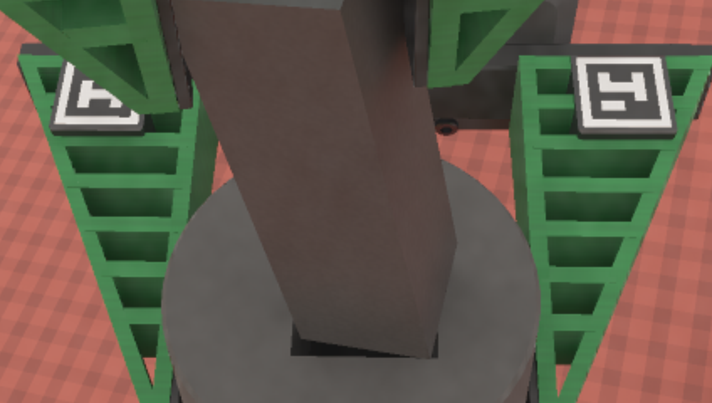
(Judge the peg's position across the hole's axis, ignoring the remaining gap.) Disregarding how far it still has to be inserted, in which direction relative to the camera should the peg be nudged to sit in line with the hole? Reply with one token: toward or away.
away
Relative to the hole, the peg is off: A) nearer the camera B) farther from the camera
A
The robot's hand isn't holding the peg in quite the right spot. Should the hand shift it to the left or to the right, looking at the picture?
It should shift it to the left.
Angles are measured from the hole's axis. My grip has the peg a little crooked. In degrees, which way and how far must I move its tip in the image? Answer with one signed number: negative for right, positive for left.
8°
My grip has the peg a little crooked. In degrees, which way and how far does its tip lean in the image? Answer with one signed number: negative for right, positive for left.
-8°
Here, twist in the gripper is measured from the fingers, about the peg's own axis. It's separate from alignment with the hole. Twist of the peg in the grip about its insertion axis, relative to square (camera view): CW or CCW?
CW
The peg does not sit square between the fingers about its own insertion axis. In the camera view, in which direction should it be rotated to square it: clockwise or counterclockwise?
Counterclockwise
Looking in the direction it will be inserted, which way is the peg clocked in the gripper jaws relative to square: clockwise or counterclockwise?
Clockwise
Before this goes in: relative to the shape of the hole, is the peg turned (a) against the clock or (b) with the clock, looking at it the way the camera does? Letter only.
b
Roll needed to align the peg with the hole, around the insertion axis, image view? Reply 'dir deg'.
ccw 13
